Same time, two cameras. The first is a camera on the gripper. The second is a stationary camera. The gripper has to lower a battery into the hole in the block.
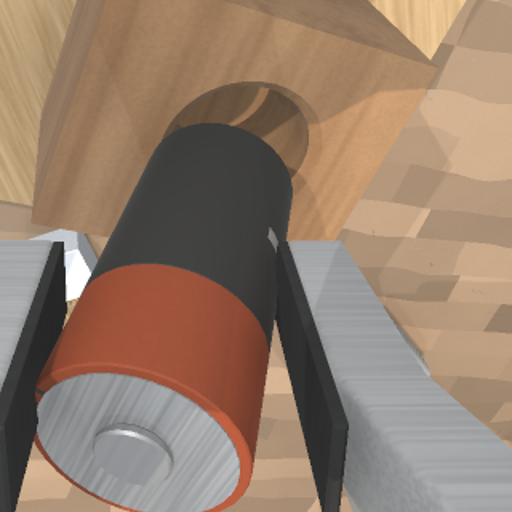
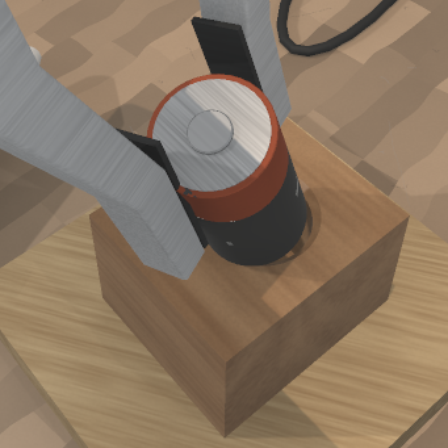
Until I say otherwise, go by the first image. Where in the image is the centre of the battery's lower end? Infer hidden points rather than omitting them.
[218, 185]
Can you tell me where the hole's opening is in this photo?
[241, 155]
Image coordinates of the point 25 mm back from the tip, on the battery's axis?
[186, 286]
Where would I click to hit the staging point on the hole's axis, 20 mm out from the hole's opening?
[268, 226]
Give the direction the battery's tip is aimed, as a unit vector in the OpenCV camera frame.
[0.22, -0.46, 0.86]
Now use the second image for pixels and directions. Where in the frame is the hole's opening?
[258, 213]
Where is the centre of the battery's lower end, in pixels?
[253, 213]
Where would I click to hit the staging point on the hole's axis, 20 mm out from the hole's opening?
[261, 161]
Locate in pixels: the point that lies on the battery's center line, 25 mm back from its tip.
[234, 178]
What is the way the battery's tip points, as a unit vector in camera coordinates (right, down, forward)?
[0.24, 0.44, 0.86]
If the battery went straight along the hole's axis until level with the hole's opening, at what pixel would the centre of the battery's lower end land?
[252, 230]
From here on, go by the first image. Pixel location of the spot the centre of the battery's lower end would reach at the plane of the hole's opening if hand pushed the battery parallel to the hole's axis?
[211, 162]
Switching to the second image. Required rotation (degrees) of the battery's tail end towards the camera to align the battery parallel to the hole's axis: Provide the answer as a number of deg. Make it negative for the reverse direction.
-19
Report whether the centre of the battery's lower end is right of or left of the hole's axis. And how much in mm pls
1.3 mm left
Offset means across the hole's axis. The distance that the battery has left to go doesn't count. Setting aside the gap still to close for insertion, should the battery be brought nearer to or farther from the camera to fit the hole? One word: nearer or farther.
farther
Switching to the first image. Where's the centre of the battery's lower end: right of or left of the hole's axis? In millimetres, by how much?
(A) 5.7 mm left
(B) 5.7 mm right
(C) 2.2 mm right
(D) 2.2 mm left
A
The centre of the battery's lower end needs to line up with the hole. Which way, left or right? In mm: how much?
5.7 mm right
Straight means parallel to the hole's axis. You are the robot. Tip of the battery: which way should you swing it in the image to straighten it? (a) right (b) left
b
